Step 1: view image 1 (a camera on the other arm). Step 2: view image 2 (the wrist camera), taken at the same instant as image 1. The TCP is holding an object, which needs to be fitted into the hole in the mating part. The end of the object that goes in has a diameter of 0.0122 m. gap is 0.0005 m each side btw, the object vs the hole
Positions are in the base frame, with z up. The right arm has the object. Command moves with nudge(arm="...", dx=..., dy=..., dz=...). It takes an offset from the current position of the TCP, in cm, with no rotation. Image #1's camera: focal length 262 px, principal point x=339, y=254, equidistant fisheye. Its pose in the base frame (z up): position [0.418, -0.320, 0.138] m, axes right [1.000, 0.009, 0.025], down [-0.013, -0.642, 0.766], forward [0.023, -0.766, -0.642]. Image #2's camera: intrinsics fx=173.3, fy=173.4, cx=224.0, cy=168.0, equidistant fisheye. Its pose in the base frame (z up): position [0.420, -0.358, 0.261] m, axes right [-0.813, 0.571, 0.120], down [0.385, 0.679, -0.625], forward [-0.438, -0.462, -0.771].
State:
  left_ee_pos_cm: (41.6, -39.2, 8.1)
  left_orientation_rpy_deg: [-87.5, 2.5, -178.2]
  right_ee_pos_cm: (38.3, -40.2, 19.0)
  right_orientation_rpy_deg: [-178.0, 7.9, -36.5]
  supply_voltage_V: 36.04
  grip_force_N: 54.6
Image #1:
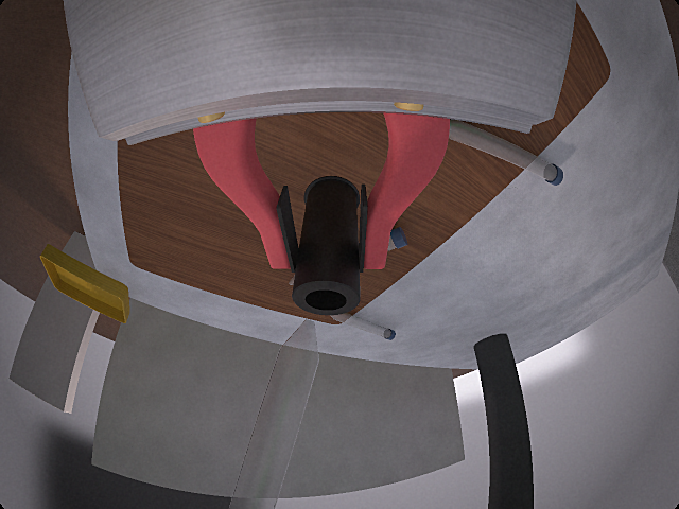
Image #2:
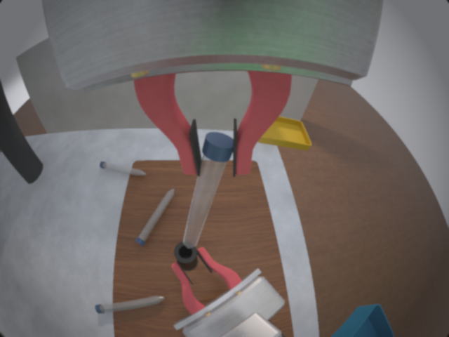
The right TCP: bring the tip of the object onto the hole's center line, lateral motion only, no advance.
nudge(arm="right", dx=0.5, dy=0.1, dz=0.0)
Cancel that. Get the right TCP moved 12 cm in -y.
nudge(arm="right", dx=0.0, dy=-12.0, dz=0.0)
